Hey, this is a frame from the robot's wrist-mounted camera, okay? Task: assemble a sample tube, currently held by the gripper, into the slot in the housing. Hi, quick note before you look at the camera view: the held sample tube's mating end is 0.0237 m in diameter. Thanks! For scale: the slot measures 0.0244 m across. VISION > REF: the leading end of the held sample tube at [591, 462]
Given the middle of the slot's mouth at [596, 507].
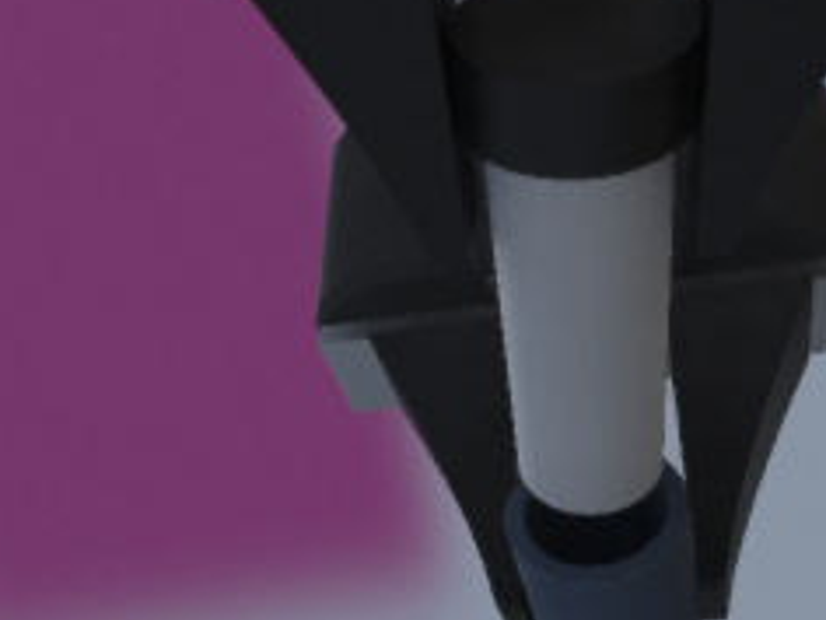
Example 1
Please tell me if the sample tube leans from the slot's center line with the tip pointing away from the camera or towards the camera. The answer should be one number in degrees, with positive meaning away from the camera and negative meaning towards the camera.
1

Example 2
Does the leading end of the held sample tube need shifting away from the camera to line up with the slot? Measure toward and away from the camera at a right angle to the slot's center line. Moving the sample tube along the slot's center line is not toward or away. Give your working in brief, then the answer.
Tip at [591, 462], slot at [596, 507]
Gap along the axis ≈ 5.5 mm
Pushed straight in, it lands at [595, 483]
Its miss has a component of 22.8 px away from the camera
Scale that way ≈ 4.53 px/mm
Offset = 22.8 / 4.53 = 5.0 mm
=> no

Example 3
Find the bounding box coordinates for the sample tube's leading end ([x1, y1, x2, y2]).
[527, 416, 656, 512]

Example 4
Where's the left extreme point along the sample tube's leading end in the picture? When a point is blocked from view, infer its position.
[527, 470]

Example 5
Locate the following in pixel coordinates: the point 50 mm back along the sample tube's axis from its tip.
[580, 201]

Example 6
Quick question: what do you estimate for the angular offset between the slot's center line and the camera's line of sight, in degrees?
40°

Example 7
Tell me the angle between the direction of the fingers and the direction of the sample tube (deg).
0°

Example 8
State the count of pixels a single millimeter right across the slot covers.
6.1

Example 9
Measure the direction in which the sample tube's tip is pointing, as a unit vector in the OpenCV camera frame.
[0.04, 0.65, 0.76]
